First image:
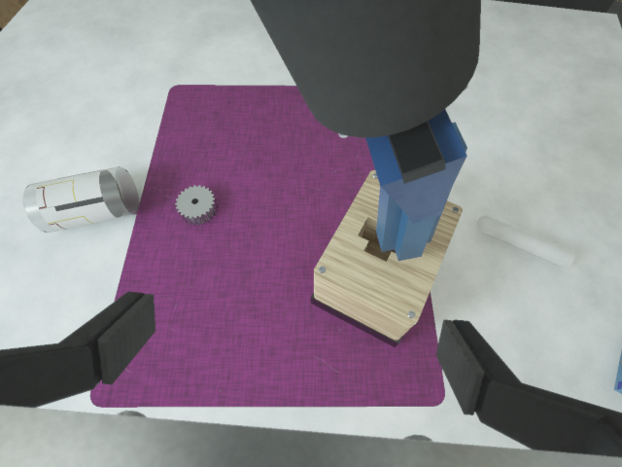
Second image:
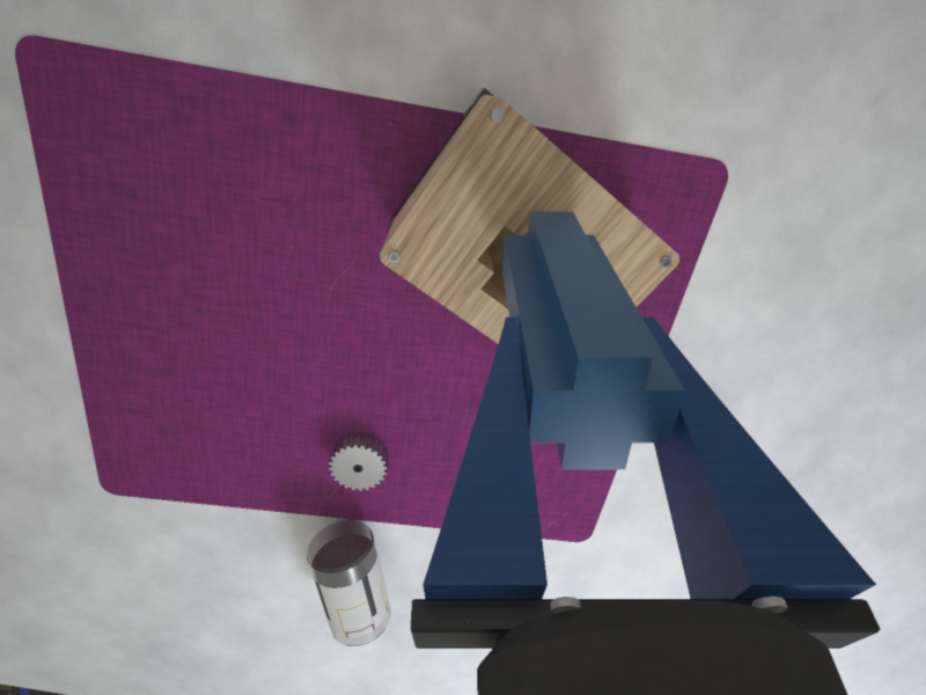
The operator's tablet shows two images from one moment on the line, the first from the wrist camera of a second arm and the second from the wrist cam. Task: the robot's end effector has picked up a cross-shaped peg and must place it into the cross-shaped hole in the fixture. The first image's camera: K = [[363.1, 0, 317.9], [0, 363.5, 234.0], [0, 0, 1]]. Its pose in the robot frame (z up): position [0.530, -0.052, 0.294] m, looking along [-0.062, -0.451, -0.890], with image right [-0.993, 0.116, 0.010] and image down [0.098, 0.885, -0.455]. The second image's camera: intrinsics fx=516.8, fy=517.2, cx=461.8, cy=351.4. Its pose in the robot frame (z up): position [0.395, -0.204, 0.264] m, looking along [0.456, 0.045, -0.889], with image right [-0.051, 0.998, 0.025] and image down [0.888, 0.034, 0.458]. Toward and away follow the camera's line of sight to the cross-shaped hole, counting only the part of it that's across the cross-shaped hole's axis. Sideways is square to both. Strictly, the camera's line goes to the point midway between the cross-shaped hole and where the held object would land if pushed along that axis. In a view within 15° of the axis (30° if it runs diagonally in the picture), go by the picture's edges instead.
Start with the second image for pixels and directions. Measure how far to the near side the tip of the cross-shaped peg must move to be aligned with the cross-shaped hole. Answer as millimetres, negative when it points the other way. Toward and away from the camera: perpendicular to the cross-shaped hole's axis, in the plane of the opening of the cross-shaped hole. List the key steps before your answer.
The second image: tip at [547, 254], cross-shaped hole at [524, 268]
The first image: tip at [402, 236], cross-shaped hole at [384, 236]
Let g be the gap along the axis, d the offset away from the second image's camera, and s the offset to the right in the second image
s ≈ 11.1 mm
In the second image it looks -1.6 mm out along the axis: 0.34 g + 0.94 d - 0.07 s = -1.6
In the first image it looks 4.3 mm out along the axis: 0.48 g - 0.77 d - 0.42 s = 4.3
Solving: g = 10.9 mm, d = -4.8 mm
=> -4.8

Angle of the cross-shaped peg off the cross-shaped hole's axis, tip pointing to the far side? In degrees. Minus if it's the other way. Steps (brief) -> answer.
If it were straight, the cross-shaped peg would be seen about 20° from end-on
It's seen about 24° from end-on
Its rear end leans 24 - 20 = 4° to the far side, so its tip points to the near side
=> -4

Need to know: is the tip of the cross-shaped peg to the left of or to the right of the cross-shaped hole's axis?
Right

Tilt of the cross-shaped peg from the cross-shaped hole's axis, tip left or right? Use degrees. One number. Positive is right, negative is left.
4
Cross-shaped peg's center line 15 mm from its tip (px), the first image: [405, 226]
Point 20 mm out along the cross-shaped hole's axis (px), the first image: [389, 223]
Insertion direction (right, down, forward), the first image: [-0.01, 0.46, 0.89]
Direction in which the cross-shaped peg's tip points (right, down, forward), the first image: [0.10, 0.46, 0.88]
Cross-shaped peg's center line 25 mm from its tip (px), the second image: [556, 281]
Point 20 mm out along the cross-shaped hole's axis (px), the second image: [530, 284]
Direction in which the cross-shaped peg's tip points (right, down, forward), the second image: [0.00, -0.55, 0.83]
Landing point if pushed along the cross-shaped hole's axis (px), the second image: [542, 246]
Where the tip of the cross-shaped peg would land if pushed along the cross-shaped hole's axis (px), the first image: [399, 243]
